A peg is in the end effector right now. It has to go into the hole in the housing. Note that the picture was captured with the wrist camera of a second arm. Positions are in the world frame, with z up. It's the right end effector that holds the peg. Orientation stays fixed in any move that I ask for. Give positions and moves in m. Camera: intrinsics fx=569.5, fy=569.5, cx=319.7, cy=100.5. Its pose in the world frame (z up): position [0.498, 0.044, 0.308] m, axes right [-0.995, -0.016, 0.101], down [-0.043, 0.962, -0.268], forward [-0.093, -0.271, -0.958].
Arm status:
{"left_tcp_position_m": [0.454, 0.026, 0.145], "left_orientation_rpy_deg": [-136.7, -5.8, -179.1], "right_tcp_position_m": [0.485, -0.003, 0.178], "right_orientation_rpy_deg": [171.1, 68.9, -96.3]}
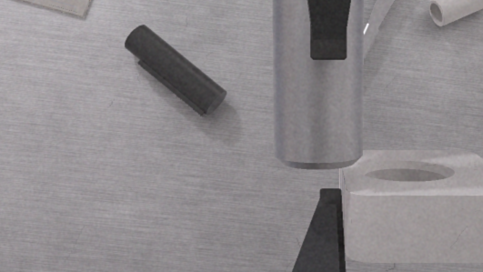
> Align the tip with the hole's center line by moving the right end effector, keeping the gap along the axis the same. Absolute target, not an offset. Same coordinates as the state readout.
[0.460, -0.009, 0.166]
